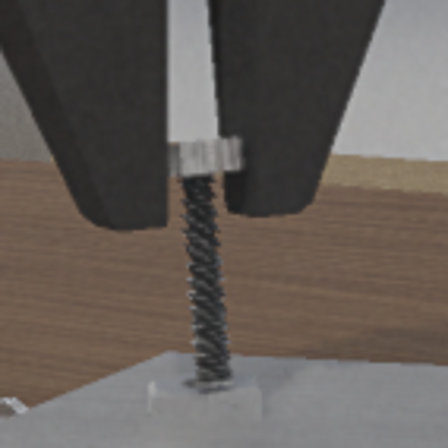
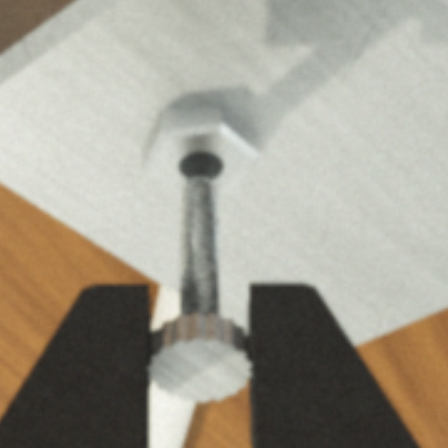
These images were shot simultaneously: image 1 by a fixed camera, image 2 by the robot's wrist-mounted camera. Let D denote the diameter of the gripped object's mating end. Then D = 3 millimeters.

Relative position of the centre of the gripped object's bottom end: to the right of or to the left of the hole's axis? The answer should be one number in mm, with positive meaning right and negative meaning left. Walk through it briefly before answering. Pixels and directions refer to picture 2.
Leading end at x=199, y=189, hole at x=201, y=166
Gap along the axis ≈ 0.3 mm
Pushed straight in, it lands at x=199, y=186
Its miss has a component of 1.9 px left
Scale that way ≈ 12.78 px/mm
Offset = 1.9 / 12.78 = 0.1 mm
Answer: -0.1

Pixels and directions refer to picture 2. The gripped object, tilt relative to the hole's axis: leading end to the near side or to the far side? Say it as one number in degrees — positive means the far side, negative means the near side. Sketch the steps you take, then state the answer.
If it were straight, the gripped object would be seen about 51° from end-on
It's seen about 44° from end-on
Its back end leans 51 - 44 = 7° to the near side, so its leading end points to the far side
Answer: +7

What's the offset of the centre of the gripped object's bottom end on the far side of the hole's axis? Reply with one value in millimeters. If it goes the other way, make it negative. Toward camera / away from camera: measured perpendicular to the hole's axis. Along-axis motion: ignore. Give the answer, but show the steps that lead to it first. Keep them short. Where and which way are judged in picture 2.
Picture 2: leading end at x=199, y=189, hole at x=201, y=166
Picture 1: leading end at x=214, y=384, hole at x=203, y=382
Let g be the gap along the axis, d the offset away from picture 2's camera, and s the offset to the right in picture 2
s ≈ -0.1 mm
In picture 2 it looks 1.8 mm out along the axis: 0.76 g + 0.65 d = 1.8
In picture 1 it looks -0.1 mm out along the axis: 0.98 g - 0.18 d + 0.08 s = -0.1
Solving: g = 0.3 mm, d = 2.4 mm
Answer: +2.4

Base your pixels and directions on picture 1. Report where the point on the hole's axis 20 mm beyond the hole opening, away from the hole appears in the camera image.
x=194, y=116

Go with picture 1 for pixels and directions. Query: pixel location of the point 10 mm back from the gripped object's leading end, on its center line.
x=203, y=248

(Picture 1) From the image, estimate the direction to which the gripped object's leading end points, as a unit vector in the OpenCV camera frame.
[0.09, 1.00, -0.04]

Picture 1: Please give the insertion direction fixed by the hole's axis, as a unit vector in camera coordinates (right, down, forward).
[0.03, 1.00, 0.06]

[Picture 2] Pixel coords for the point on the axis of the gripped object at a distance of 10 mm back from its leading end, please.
x=199, y=284

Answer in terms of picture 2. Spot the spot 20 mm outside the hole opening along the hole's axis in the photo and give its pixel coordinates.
x=203, y=393

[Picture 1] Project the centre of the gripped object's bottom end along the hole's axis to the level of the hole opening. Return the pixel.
x=214, y=388

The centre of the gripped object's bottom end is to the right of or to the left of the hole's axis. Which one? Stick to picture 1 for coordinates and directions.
Right

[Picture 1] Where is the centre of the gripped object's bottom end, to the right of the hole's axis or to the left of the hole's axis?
Right

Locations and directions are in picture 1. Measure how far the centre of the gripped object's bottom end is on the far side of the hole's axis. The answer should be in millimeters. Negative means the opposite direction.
-2.3
